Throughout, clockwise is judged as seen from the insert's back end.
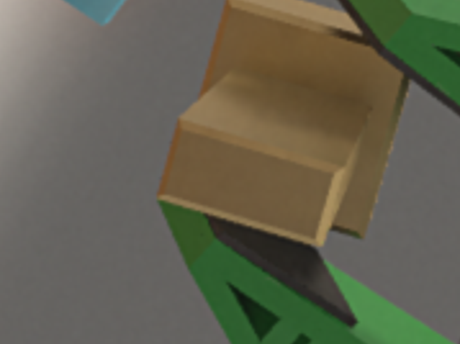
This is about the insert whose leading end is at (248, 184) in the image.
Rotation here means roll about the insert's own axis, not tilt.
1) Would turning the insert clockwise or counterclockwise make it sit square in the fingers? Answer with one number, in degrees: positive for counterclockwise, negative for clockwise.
25

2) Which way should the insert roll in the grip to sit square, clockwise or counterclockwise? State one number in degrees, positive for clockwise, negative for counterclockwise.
-25
